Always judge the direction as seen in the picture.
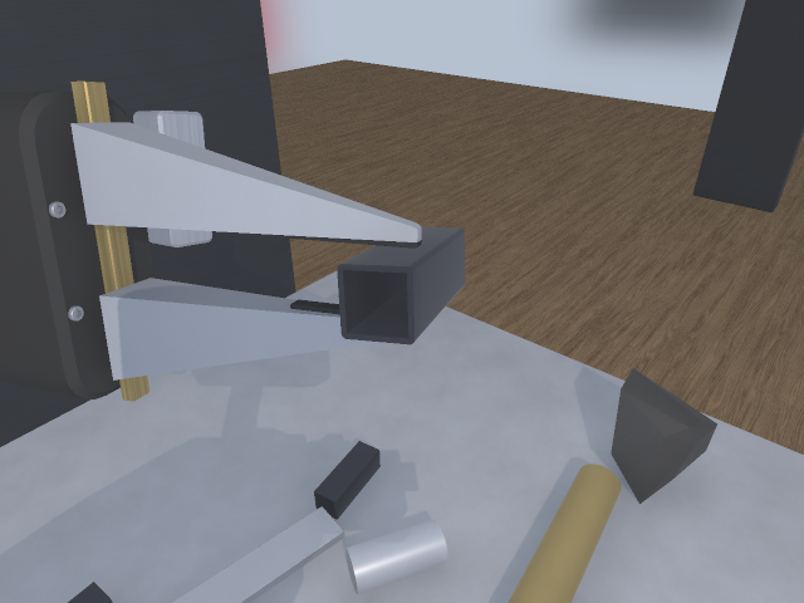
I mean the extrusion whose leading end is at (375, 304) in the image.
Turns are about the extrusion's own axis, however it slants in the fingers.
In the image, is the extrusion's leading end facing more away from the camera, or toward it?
Toward
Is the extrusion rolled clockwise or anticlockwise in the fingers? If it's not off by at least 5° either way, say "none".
none
